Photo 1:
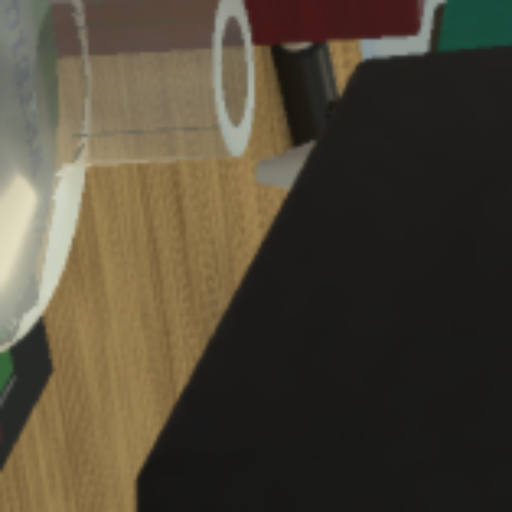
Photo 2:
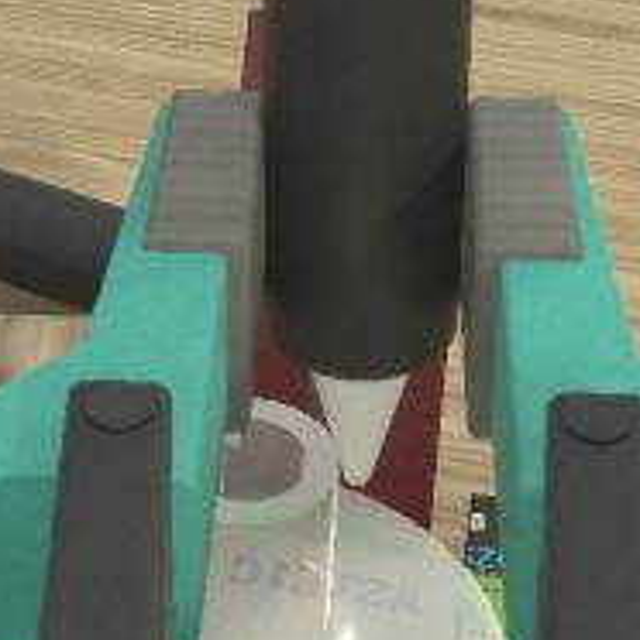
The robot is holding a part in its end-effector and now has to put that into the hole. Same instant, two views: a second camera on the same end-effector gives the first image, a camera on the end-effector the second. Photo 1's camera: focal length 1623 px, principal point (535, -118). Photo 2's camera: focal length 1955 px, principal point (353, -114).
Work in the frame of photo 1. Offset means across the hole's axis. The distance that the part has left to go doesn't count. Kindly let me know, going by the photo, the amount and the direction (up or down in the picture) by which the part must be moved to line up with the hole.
Up, 10.6 mm
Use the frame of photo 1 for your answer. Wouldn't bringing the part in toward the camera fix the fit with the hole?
Yes
